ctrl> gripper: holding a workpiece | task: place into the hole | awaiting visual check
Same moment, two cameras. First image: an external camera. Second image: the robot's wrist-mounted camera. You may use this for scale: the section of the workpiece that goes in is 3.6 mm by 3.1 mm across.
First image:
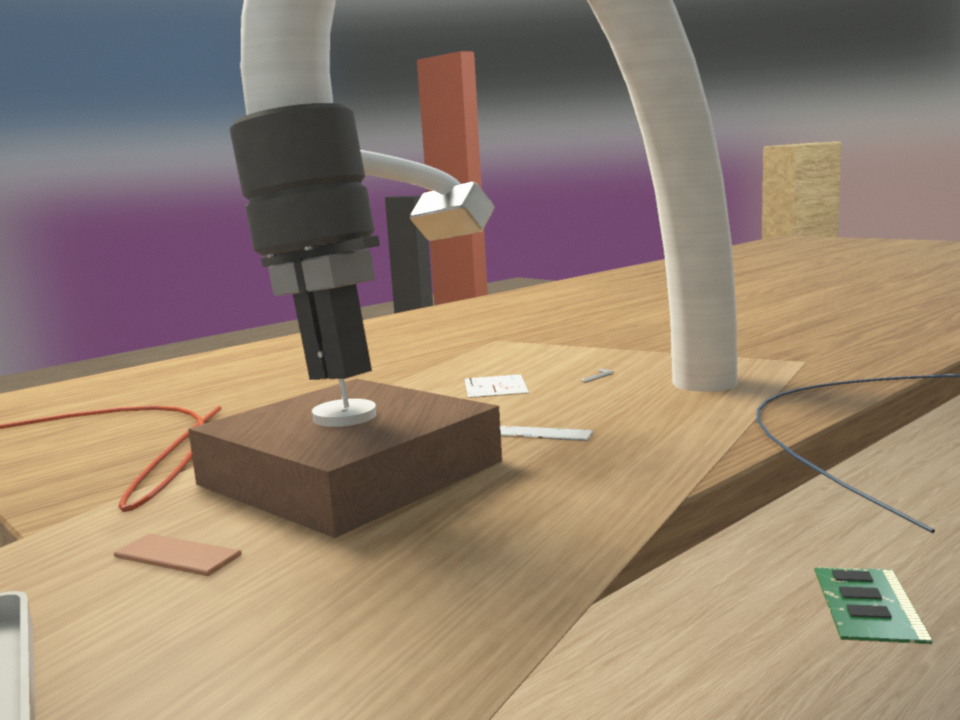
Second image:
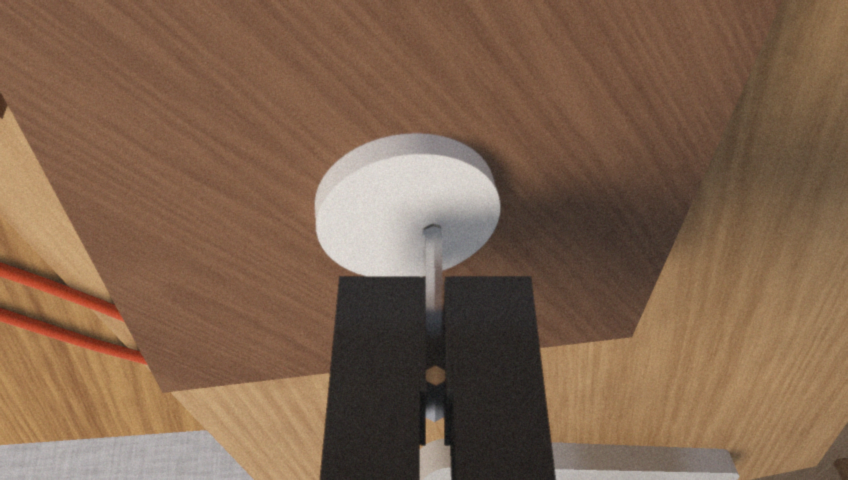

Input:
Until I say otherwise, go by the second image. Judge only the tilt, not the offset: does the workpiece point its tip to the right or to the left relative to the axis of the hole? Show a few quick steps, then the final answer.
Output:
Tip at [433, 231]
30 mm back along its center line: [435, 363]
If it were straight, that would be at [460, 362]
The difference has a component of 25.1 px to the left
At about 5.83 px/mm, that's 25.1 / 5.83 = 4.3 mm
Its back end leans asin(4.3 / 30) = 8° that way, so its tip points to the right
Final answer: Right

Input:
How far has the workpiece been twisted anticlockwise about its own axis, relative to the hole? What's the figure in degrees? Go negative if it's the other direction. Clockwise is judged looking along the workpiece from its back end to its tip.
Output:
1

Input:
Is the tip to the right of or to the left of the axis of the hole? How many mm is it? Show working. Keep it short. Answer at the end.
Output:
Tip at [433, 231], hole at [432, 231]
Gap along the axis ≈ 1.5 mm
Pushed straight in, it lands at [432, 225]
Its miss has a component of 1.2 px to the right
Scale that way ≈ 4.99 px/mm
Offset = 1.2 / 4.99 = 0.2 mm
Final answer: Right, 0.2 mm

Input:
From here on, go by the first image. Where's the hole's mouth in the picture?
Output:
[344, 410]

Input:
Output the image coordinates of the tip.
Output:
[346, 407]

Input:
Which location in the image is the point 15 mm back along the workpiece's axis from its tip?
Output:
[341, 381]

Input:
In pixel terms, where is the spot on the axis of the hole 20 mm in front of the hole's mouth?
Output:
[341, 376]

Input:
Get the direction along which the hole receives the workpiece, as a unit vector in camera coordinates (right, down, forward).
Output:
[0.06, 0.97, 0.23]

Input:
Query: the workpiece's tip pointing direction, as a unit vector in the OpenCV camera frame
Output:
[0.17, 0.98, 0.13]

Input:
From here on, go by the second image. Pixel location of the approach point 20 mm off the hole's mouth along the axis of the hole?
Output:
[449, 312]

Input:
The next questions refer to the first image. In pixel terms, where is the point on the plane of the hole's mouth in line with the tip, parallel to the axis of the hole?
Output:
[346, 409]

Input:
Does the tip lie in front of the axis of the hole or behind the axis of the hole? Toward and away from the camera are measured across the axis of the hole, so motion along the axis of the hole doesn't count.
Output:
Behind
